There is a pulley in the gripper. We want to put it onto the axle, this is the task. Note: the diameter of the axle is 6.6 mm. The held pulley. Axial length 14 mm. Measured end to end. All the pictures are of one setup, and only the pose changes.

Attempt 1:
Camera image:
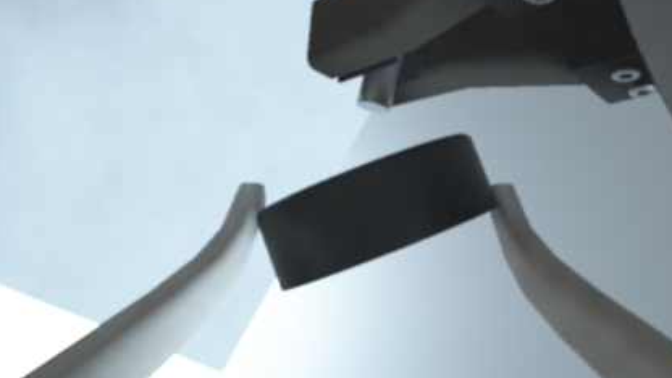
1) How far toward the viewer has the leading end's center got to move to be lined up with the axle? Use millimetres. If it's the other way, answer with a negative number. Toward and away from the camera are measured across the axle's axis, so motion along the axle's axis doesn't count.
0
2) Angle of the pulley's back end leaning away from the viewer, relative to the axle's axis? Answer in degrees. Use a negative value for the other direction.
+4
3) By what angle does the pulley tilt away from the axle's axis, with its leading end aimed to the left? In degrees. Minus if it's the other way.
+34
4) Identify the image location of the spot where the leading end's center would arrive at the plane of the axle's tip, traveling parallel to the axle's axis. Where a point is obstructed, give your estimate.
[379, 109]
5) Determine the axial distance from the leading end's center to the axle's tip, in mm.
13

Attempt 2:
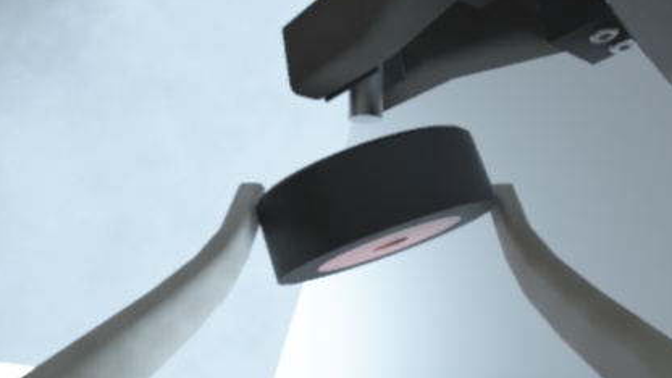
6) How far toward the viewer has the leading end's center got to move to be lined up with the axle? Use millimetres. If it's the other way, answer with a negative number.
0
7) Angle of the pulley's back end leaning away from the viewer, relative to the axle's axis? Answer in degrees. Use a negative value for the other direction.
-4
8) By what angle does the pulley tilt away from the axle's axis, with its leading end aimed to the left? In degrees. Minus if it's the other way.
+20
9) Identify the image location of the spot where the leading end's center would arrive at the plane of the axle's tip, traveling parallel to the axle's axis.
[365, 119]
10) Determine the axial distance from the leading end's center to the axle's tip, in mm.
10

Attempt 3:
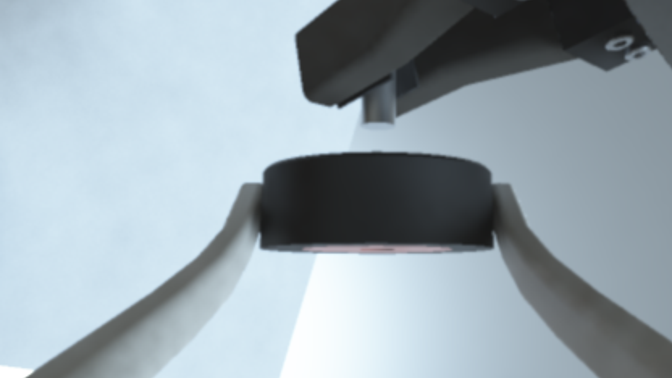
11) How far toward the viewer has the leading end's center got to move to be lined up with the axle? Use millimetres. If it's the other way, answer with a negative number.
0
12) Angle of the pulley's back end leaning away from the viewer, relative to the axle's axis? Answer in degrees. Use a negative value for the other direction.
0
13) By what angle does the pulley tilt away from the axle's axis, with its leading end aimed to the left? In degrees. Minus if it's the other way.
0
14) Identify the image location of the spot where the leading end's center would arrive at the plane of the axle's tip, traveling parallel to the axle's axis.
[378, 126]
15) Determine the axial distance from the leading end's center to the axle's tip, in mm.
9

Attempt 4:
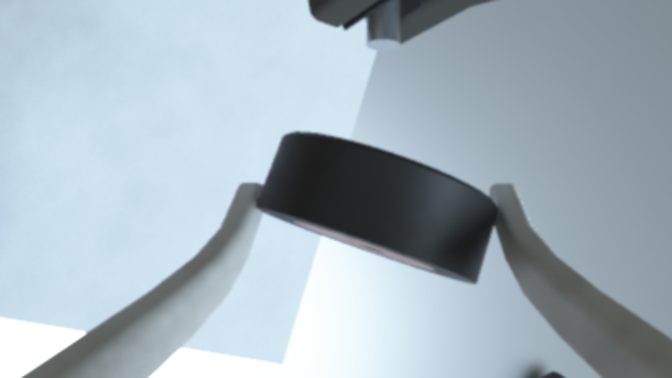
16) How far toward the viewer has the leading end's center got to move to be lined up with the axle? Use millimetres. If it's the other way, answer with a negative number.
0
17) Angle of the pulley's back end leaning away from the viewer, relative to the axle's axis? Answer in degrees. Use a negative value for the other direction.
0
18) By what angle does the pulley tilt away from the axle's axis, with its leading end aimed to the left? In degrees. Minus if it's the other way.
-19
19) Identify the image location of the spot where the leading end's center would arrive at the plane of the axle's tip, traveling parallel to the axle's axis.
[390, 45]
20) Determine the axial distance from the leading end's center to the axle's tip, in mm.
25

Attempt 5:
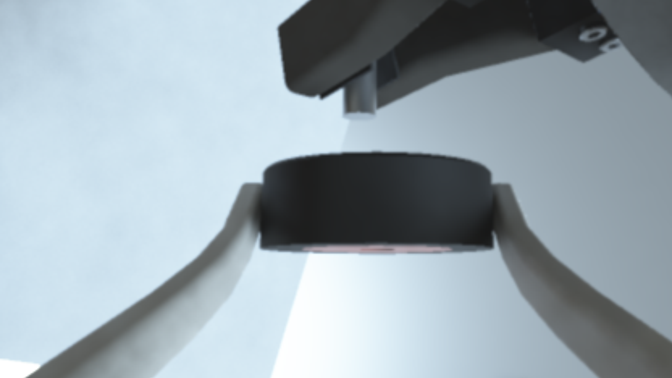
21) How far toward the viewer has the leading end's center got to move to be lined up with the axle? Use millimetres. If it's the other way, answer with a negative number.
-2
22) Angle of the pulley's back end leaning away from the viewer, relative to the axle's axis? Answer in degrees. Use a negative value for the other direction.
0
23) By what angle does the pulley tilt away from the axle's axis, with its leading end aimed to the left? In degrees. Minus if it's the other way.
0
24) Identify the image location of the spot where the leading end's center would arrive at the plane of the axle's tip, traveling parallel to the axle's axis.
[378, 114]
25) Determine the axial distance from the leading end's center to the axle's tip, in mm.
11

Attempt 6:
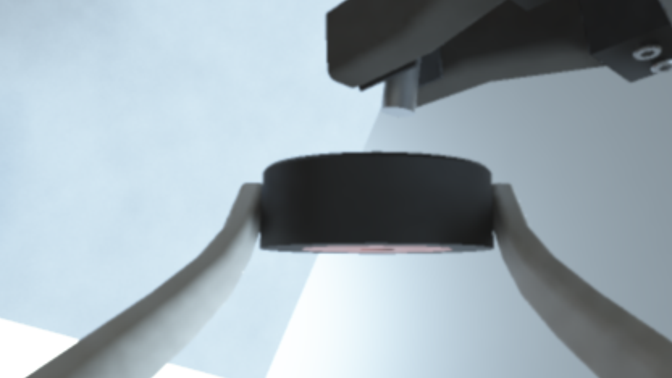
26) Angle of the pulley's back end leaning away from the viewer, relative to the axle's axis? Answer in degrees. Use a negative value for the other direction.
+1
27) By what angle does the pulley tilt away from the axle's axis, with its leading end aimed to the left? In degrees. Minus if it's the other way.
+6
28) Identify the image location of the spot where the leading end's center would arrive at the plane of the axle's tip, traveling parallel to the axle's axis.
[385, 110]
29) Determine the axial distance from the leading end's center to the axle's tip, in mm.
12

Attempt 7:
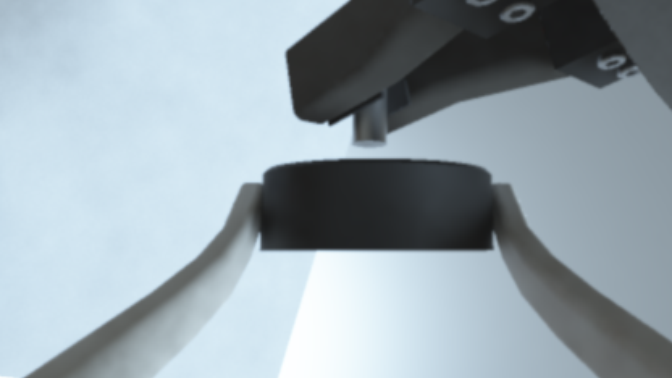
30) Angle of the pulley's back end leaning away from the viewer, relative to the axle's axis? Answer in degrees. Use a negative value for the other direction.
+3
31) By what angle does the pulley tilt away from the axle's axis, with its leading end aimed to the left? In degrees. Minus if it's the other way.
0
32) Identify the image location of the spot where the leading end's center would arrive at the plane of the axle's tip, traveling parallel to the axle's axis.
[377, 144]
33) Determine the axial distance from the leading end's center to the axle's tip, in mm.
5

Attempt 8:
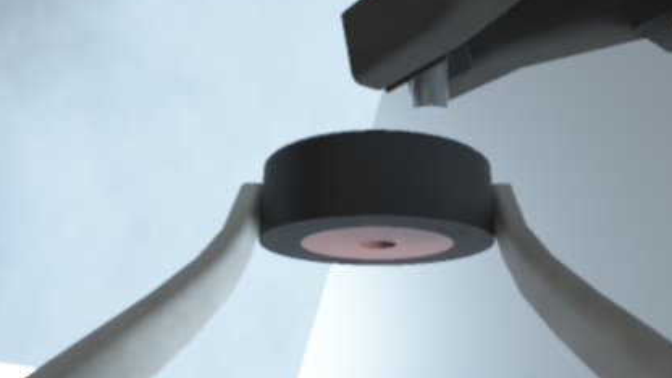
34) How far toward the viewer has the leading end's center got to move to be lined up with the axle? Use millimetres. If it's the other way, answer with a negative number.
+8
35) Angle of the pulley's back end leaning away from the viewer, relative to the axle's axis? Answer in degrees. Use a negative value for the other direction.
-9
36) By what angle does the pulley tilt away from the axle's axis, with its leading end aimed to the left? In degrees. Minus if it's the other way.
0
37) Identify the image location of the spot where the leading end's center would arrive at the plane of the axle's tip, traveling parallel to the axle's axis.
[378, 121]
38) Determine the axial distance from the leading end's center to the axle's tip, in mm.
9
